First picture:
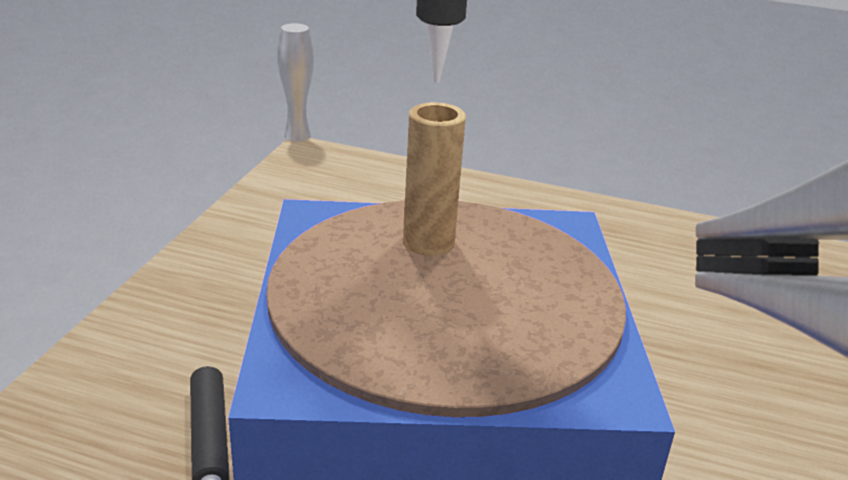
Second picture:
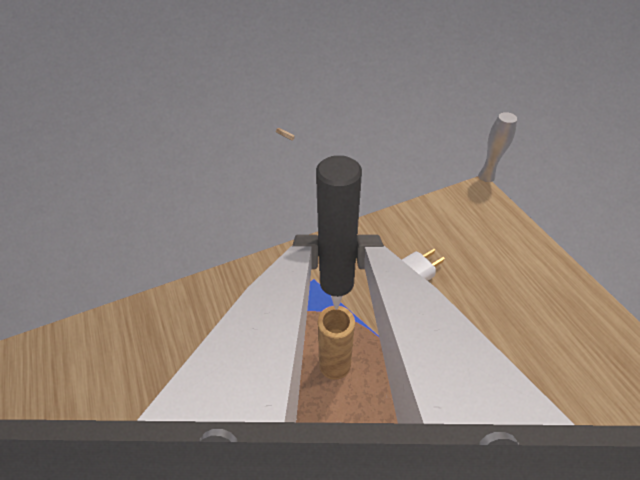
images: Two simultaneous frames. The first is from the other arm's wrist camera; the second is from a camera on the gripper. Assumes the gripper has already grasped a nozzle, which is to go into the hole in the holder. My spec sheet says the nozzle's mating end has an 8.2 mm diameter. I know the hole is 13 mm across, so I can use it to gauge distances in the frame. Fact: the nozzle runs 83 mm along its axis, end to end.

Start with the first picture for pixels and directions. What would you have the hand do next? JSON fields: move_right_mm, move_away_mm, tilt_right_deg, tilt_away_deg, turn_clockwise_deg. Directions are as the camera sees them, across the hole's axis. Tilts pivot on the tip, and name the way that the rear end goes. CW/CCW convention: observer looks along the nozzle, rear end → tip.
{"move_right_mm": 0.9, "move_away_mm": -0.7, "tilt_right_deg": 0, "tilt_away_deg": 0, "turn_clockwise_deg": 0}
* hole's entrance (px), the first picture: [437, 113]
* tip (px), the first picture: [436, 81]
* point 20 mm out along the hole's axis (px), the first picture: [441, 51]
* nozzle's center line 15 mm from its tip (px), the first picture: [439, 33]
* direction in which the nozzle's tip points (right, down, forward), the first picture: [-0.05, 0.85, 0.53]
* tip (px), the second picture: [336, 307]
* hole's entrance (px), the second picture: [336, 321]
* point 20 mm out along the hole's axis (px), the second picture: [337, 297]
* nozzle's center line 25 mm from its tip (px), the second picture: [337, 275]
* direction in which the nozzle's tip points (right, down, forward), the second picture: [0.02, 0.65, 0.76]
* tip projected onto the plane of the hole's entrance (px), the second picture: [336, 318]
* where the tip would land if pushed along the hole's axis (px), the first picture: [434, 112]
